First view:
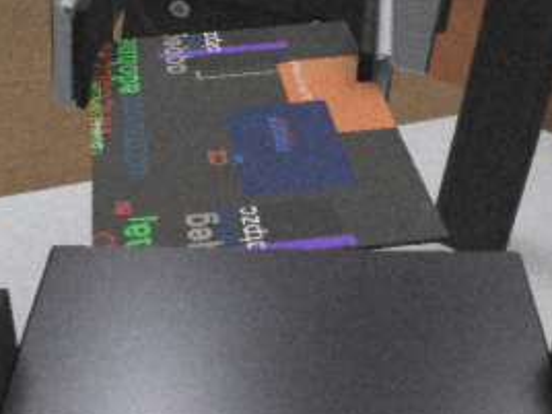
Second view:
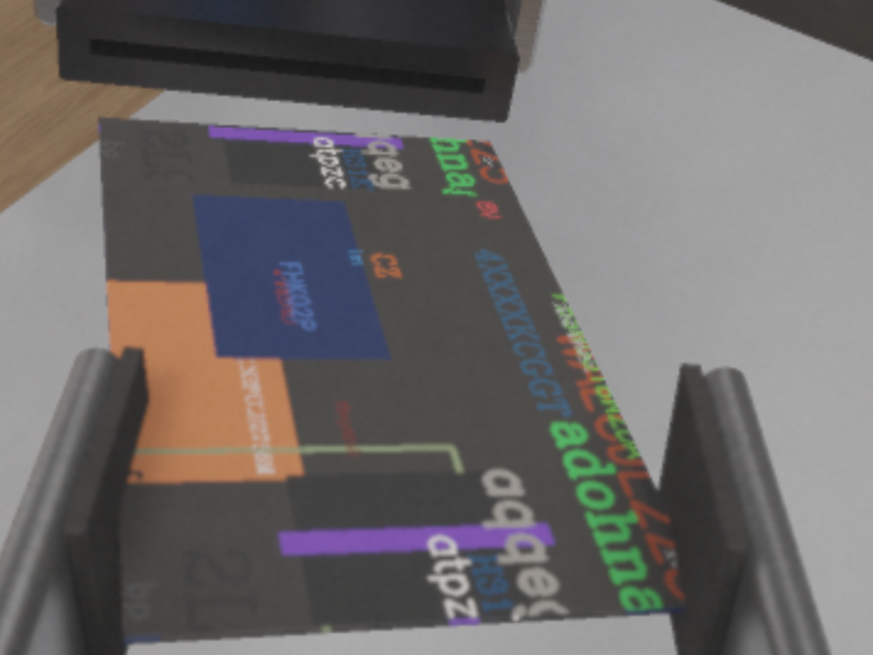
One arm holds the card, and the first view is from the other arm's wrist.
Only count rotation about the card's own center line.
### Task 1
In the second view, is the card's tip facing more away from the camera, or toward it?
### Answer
Away

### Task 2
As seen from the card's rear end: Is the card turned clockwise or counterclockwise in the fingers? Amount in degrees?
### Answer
Clockwise, 9.0°
